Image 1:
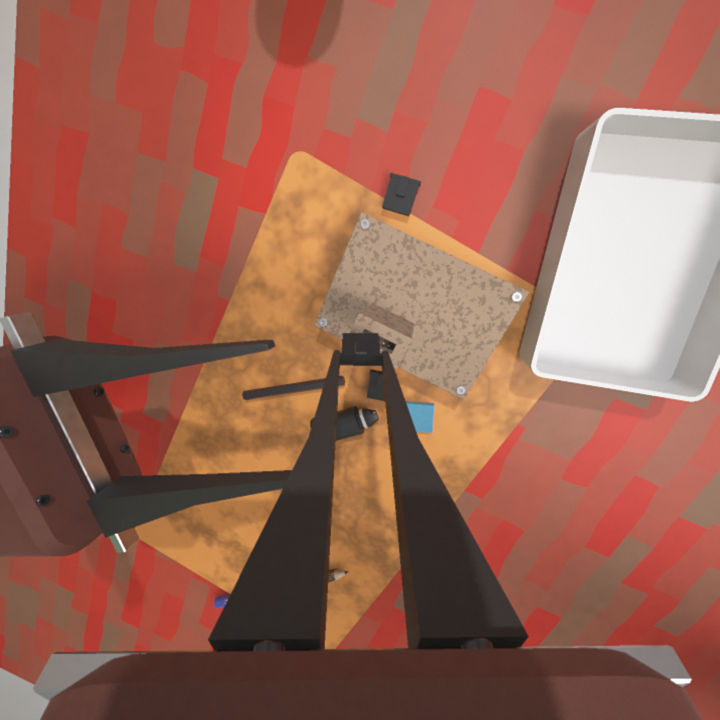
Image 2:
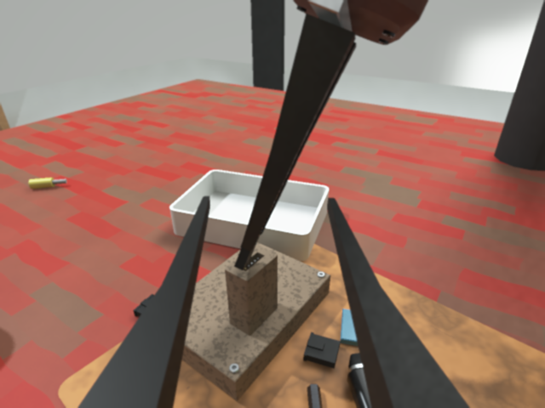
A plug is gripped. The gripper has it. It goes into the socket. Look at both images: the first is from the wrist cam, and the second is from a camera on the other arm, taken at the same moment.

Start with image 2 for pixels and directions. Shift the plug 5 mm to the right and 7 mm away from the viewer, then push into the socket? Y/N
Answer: No. Swing the plug's tail end 21 deg to the left and 5 deg toward the viewer, pivoting on its leading end. Roll it 22 deg clockwise, as seen from its tail end. Then make that move, and slide it straight in.
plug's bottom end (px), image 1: (360, 337)
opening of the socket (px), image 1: (378, 341)
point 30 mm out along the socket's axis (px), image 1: (369, 355)
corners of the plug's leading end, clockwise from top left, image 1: (342, 332), (378, 332), (377, 342), (342, 341)
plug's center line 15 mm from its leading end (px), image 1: (360, 353)
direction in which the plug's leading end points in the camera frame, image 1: [-0.02, -0.57, 0.82]
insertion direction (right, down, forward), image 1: [0.17, -0.27, 0.95]
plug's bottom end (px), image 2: (242, 261)
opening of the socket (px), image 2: (251, 261)
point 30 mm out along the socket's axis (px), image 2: (250, 220)
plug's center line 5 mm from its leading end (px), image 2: (245, 254)
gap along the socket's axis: 6 mm
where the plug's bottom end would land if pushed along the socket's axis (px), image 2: (243, 269)
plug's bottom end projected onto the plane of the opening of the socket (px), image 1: (362, 335)
